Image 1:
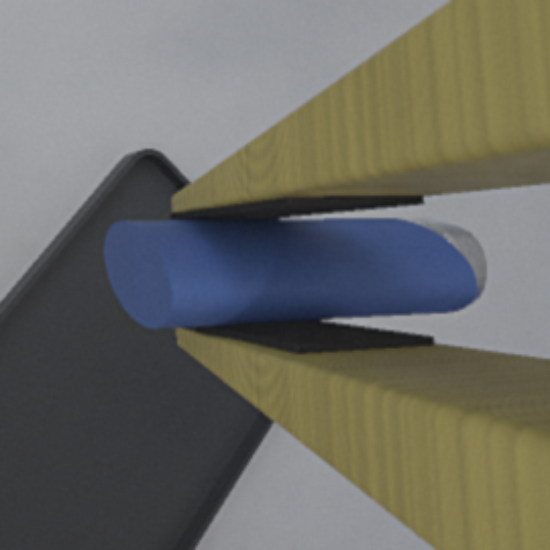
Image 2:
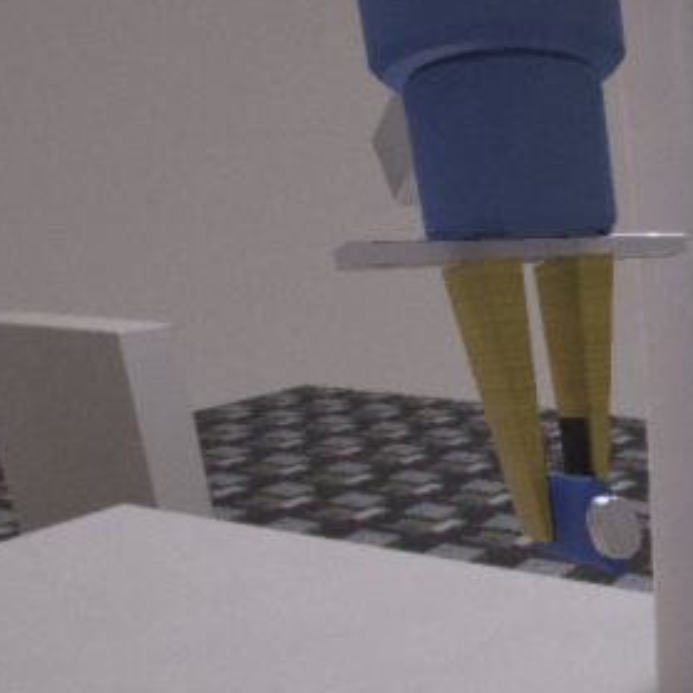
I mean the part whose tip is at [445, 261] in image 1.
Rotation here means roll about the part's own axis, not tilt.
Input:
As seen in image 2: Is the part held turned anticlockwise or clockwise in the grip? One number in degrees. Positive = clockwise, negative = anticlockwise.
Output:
-13

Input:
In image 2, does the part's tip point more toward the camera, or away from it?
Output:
toward

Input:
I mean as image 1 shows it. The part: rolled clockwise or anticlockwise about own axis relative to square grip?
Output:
clockwise
